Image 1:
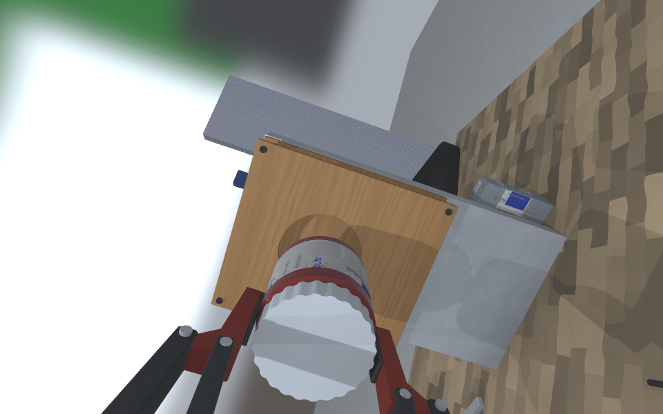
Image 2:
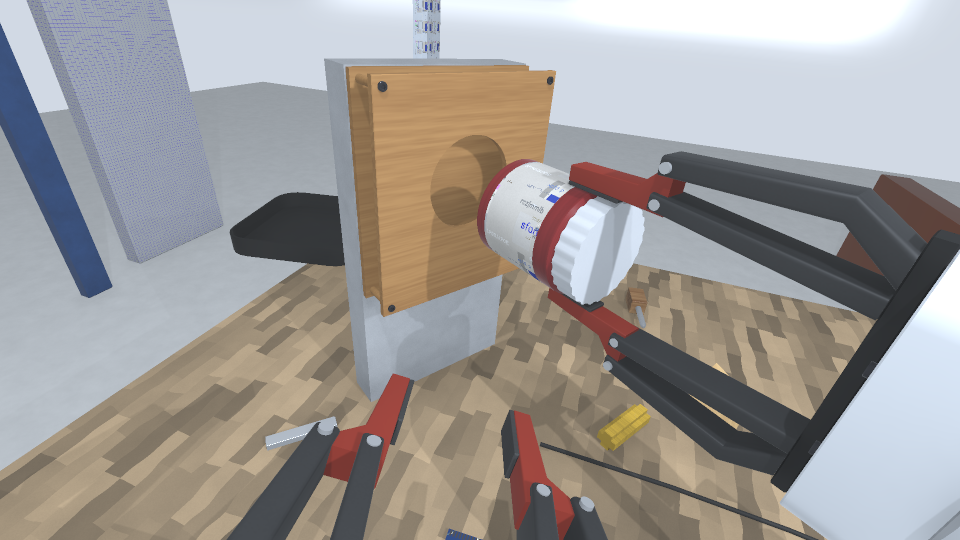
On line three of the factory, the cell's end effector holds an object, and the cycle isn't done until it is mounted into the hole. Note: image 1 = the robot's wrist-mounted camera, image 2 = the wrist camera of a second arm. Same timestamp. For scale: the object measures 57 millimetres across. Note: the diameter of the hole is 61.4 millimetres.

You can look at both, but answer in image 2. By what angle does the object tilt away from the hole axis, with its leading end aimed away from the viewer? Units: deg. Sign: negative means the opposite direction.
0

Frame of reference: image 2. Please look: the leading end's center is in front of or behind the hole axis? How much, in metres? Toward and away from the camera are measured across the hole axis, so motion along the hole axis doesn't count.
behind, 0.0018 m

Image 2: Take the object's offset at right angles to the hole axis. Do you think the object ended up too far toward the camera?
No

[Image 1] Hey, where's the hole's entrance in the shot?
(320, 254)

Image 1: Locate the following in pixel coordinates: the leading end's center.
(320, 278)

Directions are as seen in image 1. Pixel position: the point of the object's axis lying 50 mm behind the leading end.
(316, 324)

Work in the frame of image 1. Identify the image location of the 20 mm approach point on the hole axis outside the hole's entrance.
(318, 265)

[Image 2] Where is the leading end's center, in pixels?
(513, 206)

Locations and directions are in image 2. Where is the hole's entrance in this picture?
(470, 183)

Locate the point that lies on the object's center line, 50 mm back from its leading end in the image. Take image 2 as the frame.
(578, 239)

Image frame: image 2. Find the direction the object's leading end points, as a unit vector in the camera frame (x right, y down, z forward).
[-0.61, -0.44, 0.66]

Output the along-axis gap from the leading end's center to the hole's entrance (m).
0.0400 m

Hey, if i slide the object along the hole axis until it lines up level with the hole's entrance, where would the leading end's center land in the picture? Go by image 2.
(472, 185)

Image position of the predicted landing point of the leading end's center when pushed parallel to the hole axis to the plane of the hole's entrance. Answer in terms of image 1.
(322, 253)
